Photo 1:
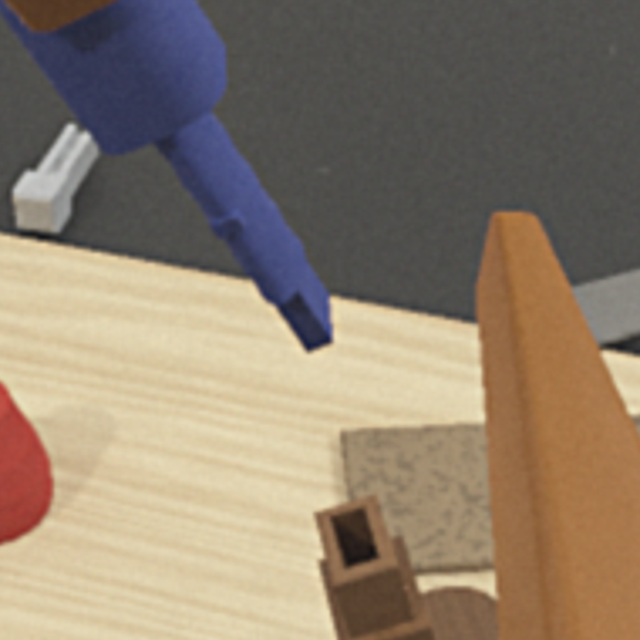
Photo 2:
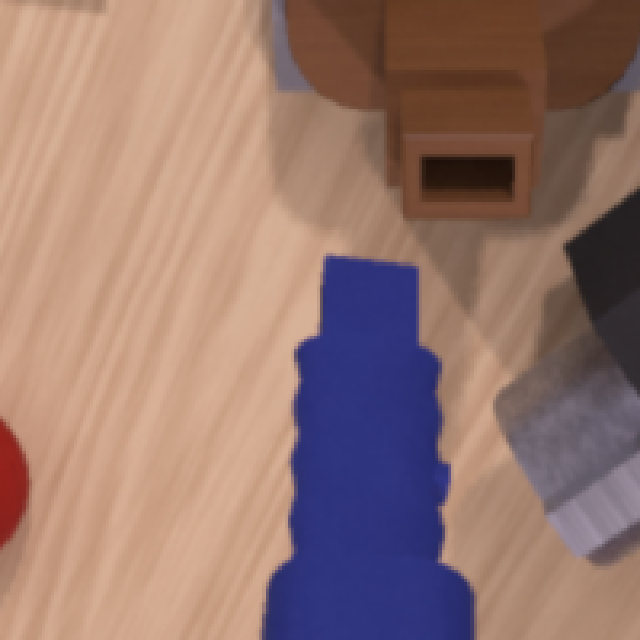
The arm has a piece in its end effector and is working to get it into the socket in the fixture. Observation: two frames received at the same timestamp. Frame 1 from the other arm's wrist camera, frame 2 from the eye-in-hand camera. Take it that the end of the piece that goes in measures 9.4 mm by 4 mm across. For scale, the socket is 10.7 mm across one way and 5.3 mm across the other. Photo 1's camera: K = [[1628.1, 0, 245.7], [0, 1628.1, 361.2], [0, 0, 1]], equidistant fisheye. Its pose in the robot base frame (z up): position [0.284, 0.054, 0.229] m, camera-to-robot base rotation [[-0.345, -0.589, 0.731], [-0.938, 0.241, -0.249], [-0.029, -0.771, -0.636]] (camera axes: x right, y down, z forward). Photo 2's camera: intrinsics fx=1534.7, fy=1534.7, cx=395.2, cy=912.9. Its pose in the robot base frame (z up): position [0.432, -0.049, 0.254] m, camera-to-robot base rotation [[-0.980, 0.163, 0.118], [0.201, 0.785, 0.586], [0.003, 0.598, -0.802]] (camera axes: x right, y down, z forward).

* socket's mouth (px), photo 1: (354,537)
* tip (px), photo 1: (319,326)
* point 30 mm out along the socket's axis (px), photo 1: (304,386)
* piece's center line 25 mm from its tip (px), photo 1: (230,196)
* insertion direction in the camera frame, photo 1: [0.26, 0.72, 0.64]
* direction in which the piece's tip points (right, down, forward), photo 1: [0.47, 0.64, 0.61]
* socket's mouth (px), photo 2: (467,178)
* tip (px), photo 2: (369,275)
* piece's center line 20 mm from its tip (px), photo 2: (367,426)
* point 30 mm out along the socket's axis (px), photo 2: (477,315)
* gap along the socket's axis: 29.8 mm
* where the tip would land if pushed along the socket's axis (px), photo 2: (371,141)
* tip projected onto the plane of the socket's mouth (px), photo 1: (366,476)
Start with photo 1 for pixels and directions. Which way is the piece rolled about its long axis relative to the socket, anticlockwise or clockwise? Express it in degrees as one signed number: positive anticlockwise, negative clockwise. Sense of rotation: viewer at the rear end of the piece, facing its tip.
-8.5
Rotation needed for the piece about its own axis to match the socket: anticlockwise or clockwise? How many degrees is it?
8.5° anticlockwise
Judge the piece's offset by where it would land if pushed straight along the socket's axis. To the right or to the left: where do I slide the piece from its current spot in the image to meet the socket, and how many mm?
To the left, 4.3 mm
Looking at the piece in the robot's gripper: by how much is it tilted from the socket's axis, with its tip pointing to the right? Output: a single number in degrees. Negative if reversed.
13.2
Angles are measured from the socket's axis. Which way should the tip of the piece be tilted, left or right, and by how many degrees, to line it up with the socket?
Left, 13.2 degrees
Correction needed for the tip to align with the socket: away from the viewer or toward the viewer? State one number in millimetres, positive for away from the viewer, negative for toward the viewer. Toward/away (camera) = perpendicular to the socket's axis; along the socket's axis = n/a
-10.9
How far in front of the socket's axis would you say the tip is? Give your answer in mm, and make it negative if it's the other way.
-10.9
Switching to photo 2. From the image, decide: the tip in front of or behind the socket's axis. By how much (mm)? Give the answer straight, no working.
4.6 mm in front
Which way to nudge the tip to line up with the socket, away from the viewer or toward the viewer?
away
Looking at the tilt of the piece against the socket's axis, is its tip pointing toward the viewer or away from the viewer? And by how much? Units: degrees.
13.2° toward
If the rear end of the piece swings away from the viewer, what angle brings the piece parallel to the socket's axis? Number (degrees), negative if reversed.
-13.2
